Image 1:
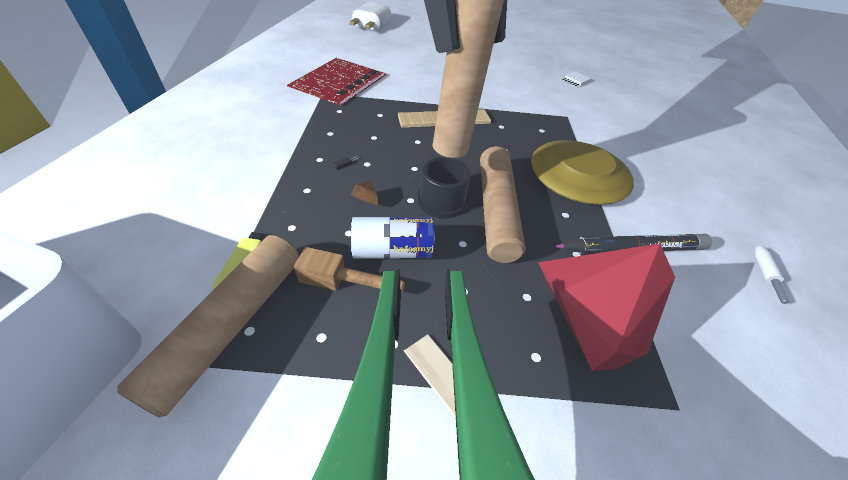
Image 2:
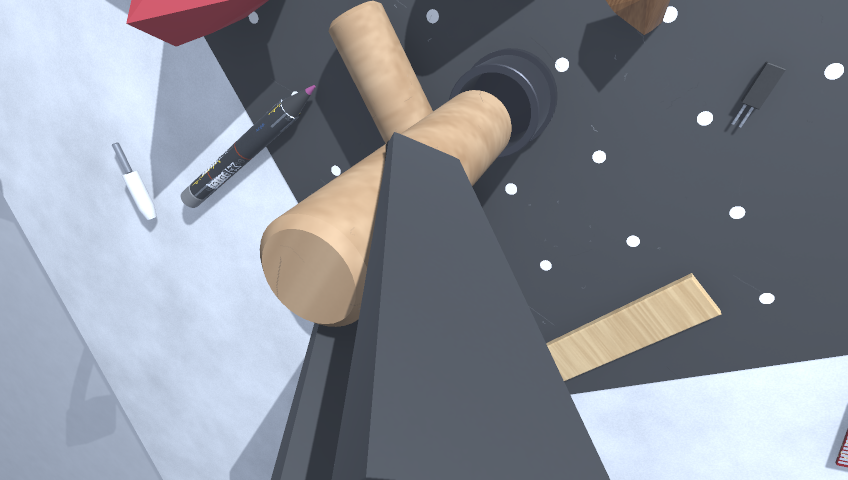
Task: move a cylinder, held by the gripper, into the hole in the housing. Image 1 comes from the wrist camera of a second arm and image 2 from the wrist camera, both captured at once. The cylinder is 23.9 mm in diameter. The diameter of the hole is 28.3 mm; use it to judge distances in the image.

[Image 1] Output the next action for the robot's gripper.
Swing the cylinder's back end 2° left, pivoting on its leading end. Then push it straight in.
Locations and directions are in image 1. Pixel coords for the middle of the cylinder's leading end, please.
[450, 149]
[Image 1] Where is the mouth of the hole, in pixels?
[446, 171]
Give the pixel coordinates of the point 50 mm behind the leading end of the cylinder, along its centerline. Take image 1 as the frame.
[464, 73]
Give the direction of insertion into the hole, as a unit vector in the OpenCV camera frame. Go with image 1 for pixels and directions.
[-0.07, 0.65, 0.75]
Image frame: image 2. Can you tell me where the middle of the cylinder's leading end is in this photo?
[477, 125]
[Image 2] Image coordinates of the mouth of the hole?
[492, 112]
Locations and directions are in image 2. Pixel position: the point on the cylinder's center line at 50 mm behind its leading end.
[419, 177]
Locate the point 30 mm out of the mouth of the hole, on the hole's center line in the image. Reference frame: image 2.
[467, 133]
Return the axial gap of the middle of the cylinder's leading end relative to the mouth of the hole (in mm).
17.5 mm
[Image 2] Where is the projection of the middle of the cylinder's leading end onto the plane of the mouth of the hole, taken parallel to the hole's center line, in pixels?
[491, 113]
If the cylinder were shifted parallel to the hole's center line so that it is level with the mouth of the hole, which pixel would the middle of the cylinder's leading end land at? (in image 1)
[446, 171]
